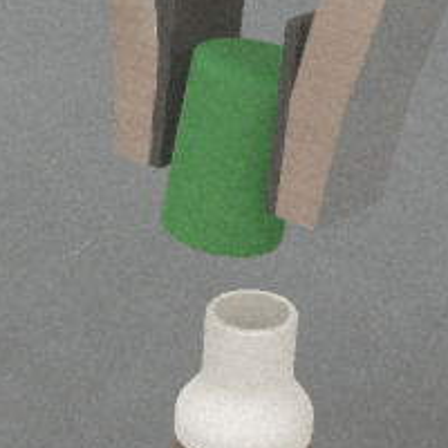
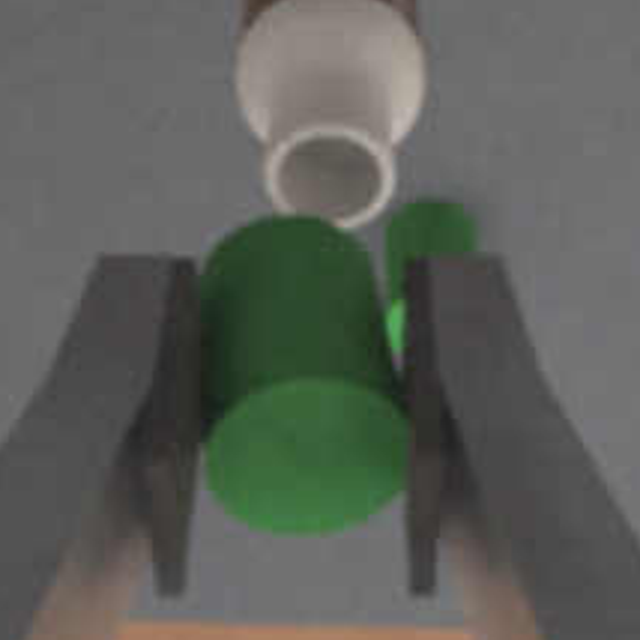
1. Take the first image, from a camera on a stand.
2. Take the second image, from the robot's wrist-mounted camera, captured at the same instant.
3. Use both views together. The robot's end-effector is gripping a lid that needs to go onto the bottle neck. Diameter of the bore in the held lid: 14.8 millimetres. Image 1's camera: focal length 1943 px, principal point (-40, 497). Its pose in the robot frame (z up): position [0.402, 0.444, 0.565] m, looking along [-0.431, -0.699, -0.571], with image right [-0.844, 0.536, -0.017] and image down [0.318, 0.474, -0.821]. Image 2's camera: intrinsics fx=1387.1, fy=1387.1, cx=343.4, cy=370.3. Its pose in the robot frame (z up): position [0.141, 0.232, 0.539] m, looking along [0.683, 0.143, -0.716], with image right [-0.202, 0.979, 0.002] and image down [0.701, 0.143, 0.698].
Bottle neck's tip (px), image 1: (252, 310)
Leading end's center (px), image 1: (220, 228)
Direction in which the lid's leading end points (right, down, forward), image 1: [-0.12, 0.81, 0.57]
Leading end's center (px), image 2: (287, 289)
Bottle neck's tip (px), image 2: (329, 179)
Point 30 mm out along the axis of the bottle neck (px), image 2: (327, 377)
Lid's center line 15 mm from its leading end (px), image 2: (299, 382)
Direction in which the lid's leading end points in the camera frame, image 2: [-0.11, -0.62, 0.78]
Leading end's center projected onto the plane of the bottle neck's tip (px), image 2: (290, 206)
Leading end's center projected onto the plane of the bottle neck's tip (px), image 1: (215, 309)
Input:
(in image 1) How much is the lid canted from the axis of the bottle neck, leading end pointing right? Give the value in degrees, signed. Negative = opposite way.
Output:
-8
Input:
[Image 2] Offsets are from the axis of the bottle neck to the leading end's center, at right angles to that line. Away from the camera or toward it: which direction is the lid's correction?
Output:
Toward the camera.
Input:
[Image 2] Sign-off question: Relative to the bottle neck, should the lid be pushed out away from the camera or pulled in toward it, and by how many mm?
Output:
In toward the camera, 3.7 mm
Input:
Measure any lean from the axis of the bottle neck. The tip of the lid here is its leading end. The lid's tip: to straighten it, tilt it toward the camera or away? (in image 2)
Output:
Toward, by 6°.
